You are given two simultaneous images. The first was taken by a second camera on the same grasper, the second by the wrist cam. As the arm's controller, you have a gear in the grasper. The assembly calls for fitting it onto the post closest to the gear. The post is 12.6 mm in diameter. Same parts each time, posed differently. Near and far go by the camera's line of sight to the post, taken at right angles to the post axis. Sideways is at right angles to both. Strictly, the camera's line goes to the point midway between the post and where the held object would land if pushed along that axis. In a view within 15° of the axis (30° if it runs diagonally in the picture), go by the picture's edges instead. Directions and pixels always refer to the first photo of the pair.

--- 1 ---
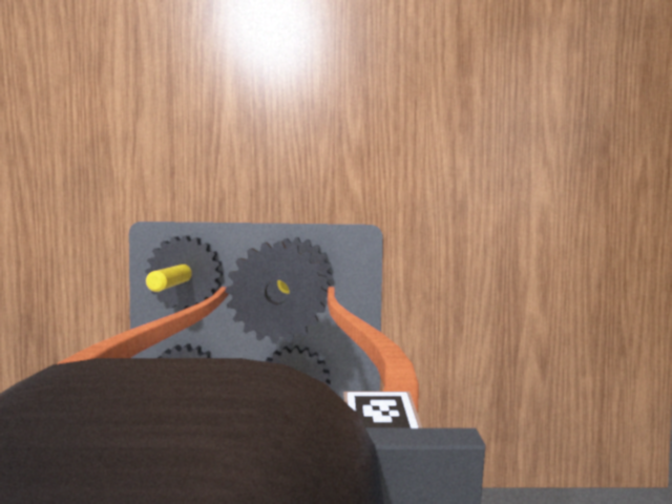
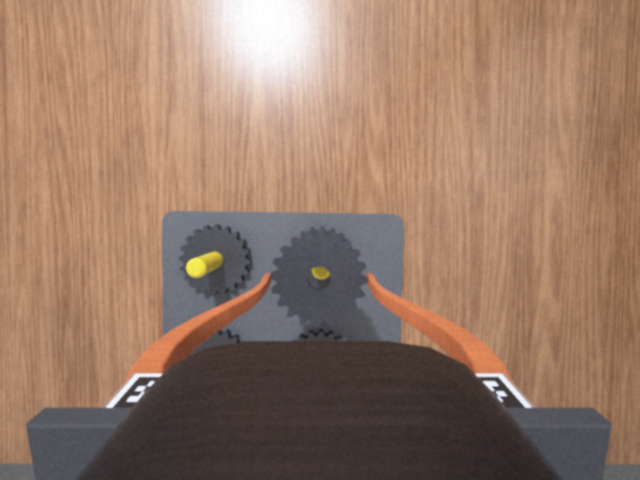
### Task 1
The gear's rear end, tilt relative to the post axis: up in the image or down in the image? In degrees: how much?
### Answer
Up, 1.8 degrees
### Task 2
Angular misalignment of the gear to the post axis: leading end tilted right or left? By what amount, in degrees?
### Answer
Left, 1.1 degrees
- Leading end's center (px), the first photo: [278, 290]
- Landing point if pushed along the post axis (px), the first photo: [284, 283]

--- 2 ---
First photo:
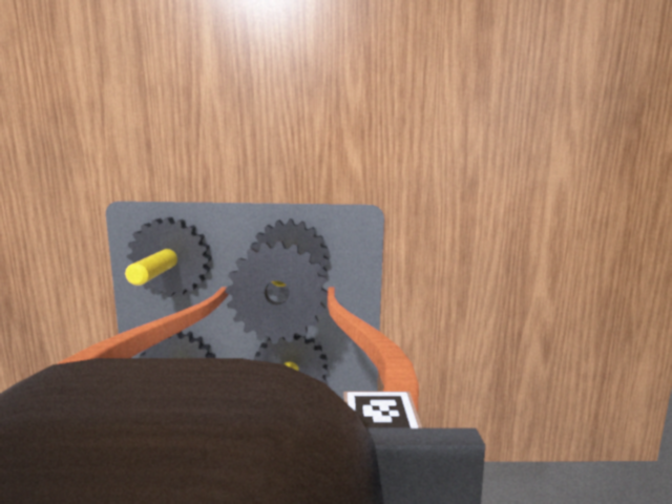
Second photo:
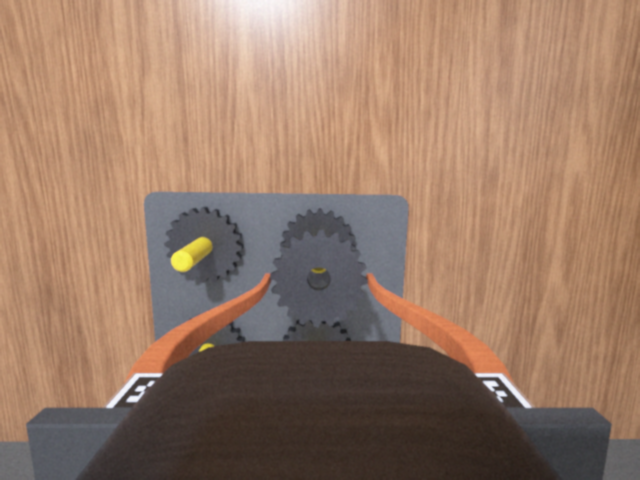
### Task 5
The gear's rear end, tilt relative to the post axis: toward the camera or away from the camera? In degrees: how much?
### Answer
Toward, 7.3 degrees
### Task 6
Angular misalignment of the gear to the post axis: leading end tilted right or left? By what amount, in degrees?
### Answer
Right, 4.0 degrees
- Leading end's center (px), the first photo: [279, 290]
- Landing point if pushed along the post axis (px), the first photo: [280, 286]

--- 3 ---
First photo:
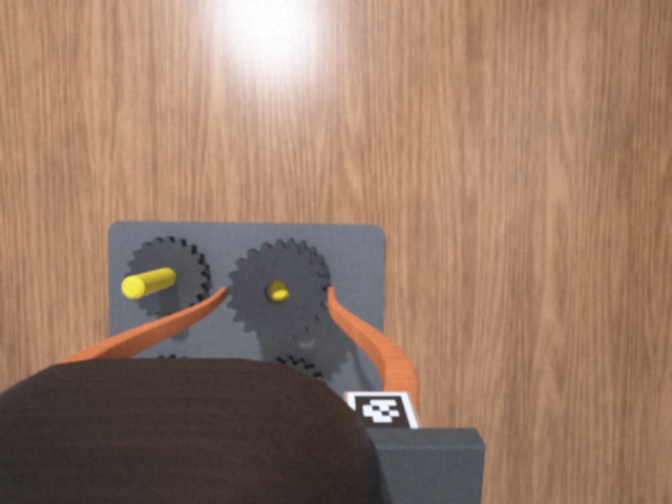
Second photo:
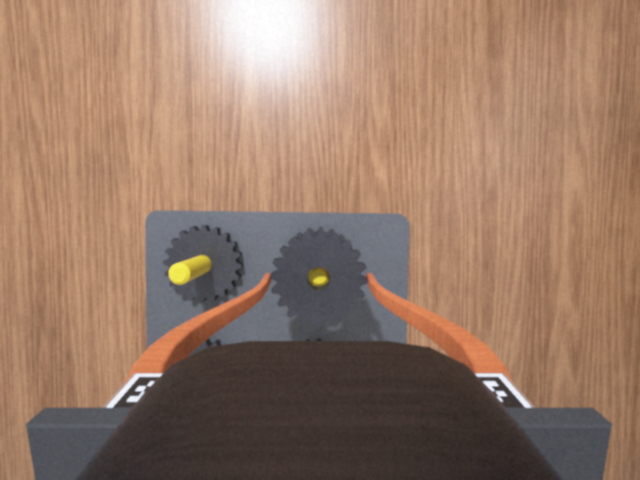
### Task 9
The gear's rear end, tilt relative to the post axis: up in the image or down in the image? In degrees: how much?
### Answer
0.0 degrees
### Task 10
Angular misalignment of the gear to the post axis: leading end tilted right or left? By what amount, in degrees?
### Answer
0.0 degrees
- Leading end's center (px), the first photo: [279, 290]
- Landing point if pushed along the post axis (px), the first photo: [279, 290]

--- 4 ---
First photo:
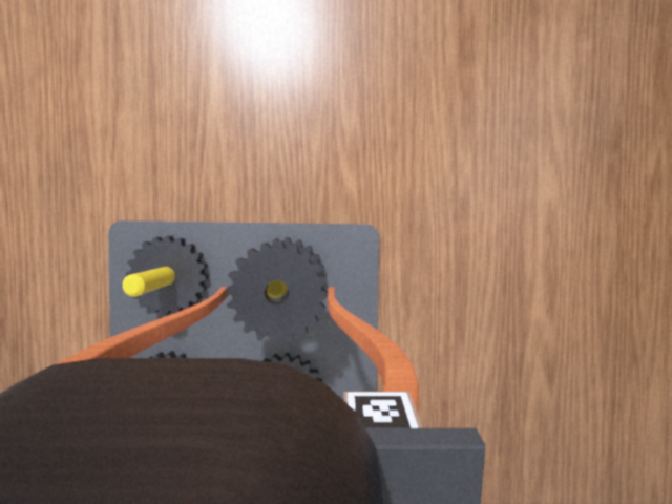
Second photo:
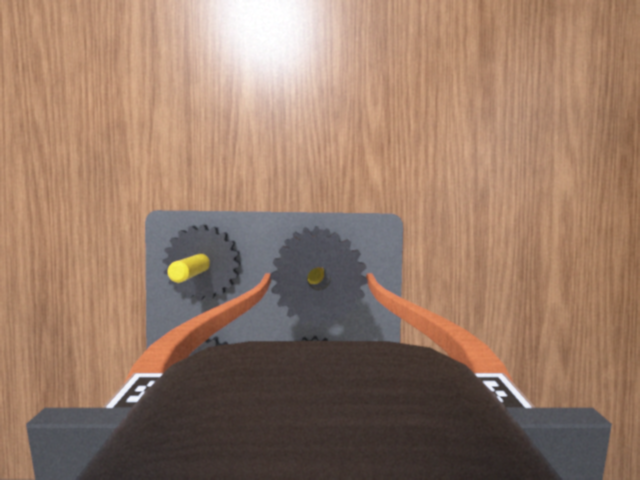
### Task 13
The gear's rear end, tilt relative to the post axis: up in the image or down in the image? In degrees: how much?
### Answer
0.0 degrees
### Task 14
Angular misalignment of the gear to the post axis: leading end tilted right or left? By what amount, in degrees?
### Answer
Left, 0.1 degrees
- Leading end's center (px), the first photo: [279, 290]
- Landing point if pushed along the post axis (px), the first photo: [280, 288]

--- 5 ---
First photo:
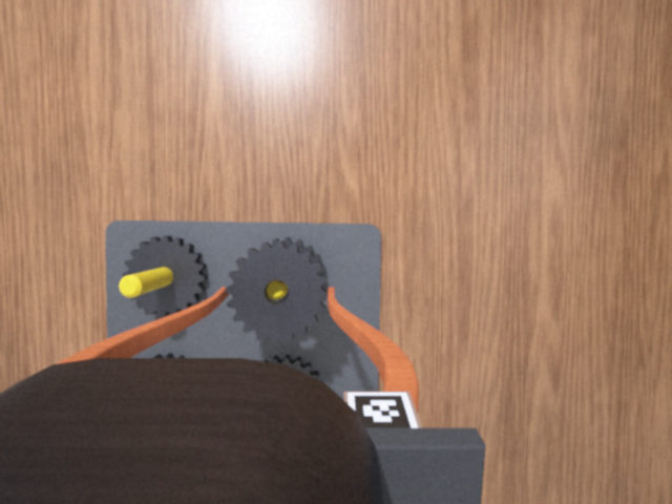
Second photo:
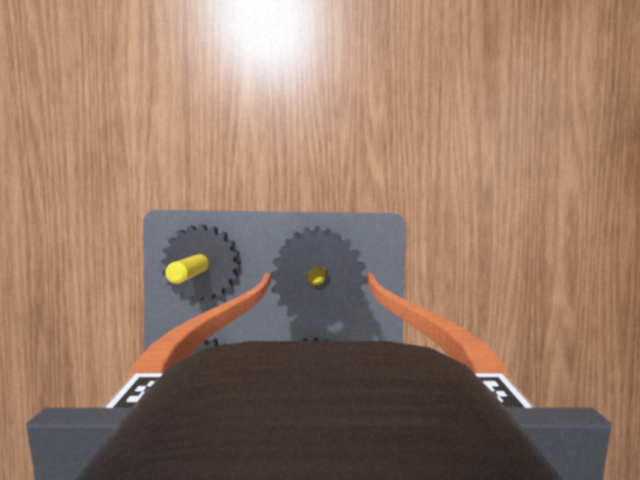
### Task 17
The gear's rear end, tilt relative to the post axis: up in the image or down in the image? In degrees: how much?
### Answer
Up, 2.8 degrees
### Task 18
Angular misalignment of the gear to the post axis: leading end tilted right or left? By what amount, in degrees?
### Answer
Right, 1.0 degrees
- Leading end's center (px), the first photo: [279, 290]
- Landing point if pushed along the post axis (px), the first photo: [279, 289]

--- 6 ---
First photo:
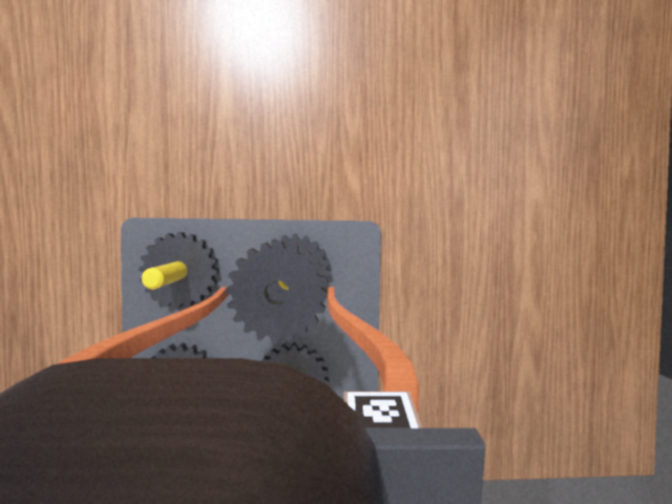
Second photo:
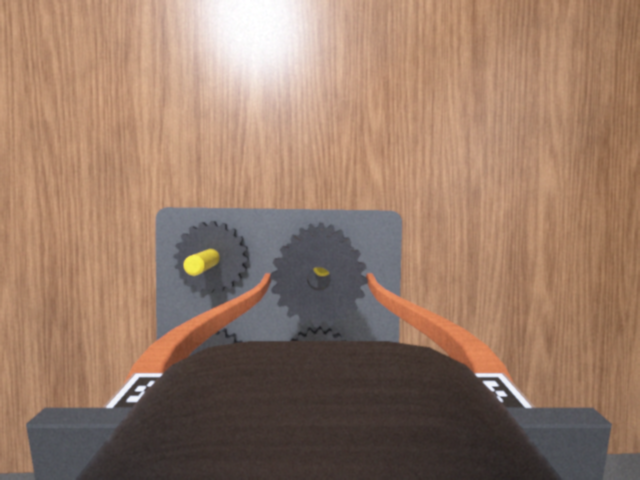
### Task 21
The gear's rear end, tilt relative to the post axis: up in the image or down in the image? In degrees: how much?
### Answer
0.0 degrees
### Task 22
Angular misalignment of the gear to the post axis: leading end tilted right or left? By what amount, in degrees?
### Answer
Right, 2.6 degrees
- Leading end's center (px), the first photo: [279, 290]
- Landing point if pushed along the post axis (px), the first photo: [282, 284]
